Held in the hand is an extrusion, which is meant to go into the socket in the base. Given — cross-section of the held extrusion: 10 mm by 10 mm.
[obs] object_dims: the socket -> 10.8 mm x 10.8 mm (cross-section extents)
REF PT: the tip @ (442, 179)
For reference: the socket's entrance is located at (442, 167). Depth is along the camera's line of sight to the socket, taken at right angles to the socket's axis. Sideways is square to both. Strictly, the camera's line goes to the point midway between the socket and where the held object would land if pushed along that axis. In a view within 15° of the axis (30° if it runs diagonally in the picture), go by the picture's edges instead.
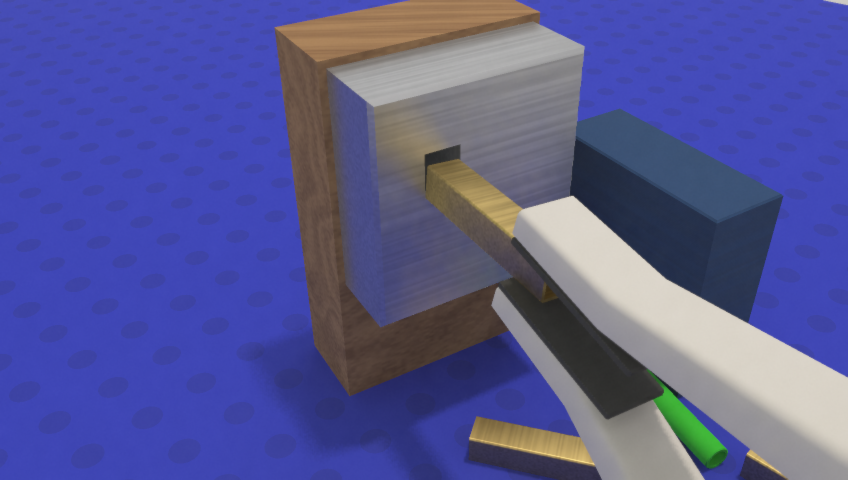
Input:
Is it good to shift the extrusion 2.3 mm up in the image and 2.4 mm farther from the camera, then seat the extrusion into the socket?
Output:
Not yet. That move goes the wrong way. Twist the extrusion 4° counterclockwise, as seen from its tail end. Move the extrusion 2.3 mm up in the image and 2.4 mm closer to the camera. Then slide it straight in.
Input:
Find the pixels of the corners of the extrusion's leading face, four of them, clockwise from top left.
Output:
(427, 165), (460, 158), (457, 191), (425, 199)
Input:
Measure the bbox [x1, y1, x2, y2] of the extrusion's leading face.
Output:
[425, 158, 460, 199]
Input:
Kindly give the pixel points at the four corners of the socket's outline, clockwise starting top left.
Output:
(424, 154), (460, 144), (460, 180), (425, 191)
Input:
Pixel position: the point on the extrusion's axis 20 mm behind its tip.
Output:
(484, 214)
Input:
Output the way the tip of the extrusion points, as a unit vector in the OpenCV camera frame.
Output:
[-0.50, -0.49, 0.72]
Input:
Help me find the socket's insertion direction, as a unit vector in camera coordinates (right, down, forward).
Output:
[-0.50, -0.49, 0.72]
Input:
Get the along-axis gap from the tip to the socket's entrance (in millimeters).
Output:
0.1
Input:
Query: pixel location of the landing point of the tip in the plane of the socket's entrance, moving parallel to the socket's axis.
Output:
(442, 178)
